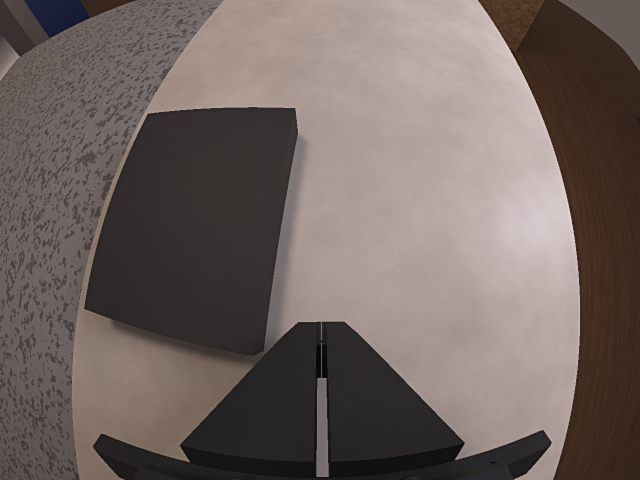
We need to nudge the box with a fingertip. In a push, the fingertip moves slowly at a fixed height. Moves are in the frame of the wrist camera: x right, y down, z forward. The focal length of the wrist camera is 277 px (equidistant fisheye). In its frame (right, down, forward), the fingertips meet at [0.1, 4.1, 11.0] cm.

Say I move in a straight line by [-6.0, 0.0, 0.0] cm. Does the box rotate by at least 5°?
Yes

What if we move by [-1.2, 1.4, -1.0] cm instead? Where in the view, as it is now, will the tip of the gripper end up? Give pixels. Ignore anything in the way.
[290, 378]

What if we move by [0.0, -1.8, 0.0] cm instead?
[321, 295]
